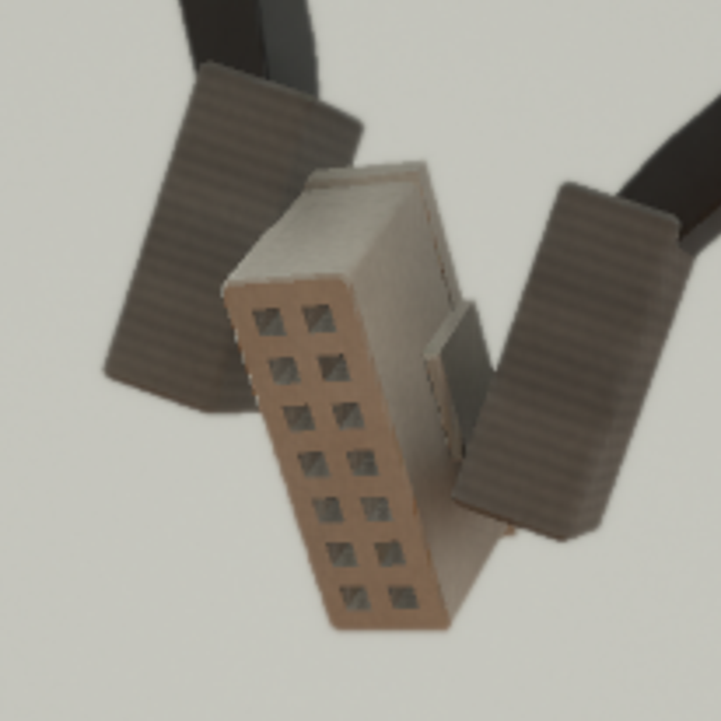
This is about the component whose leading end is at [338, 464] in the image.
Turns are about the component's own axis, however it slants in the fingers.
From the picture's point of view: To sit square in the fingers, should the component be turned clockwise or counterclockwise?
clockwise

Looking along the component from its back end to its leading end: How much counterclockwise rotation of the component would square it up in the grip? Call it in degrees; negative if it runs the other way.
25
